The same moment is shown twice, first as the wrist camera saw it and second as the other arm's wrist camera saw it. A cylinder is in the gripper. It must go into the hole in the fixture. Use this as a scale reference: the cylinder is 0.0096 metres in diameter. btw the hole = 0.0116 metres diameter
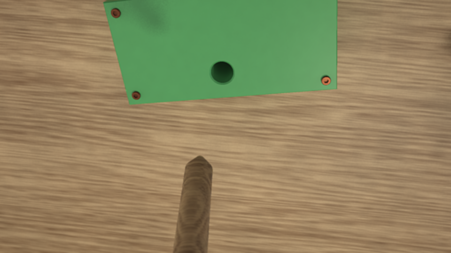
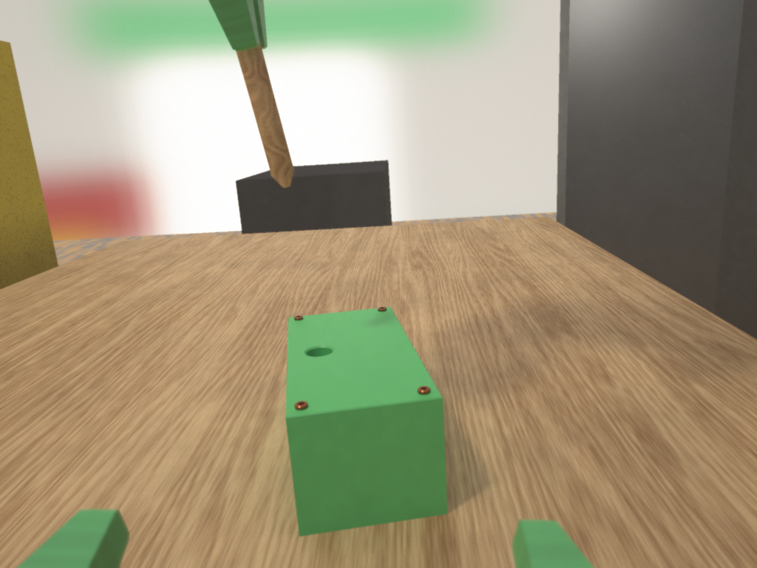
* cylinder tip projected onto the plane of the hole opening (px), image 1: (221, 85)
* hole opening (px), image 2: (319, 350)
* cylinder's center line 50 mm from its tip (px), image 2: (250, 55)
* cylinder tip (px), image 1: (200, 158)
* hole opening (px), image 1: (222, 72)
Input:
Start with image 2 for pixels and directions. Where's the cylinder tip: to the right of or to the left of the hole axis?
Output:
left
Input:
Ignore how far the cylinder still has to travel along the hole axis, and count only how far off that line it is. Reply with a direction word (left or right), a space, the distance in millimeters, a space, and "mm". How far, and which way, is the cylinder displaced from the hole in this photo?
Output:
left 6.6 mm
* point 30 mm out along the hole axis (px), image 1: (214, 95)
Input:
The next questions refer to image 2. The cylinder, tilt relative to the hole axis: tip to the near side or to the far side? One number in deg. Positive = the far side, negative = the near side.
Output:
4
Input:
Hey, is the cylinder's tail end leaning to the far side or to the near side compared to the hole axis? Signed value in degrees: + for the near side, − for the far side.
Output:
4
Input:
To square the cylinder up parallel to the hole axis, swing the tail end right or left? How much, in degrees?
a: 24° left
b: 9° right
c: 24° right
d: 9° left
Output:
b
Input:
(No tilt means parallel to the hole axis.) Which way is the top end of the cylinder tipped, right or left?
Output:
It's tipped left.
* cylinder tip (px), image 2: (286, 186)
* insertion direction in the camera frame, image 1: [0.10, -0.46, 0.88]
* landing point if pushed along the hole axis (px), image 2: (303, 351)
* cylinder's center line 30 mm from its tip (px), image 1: (192, 225)
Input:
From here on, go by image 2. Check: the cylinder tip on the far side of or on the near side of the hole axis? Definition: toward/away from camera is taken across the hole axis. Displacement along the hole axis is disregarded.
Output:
far side
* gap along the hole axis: 71.1 mm
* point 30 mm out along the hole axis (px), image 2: (312, 284)
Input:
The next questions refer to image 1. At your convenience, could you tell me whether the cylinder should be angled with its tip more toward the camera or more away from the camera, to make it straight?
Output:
Away
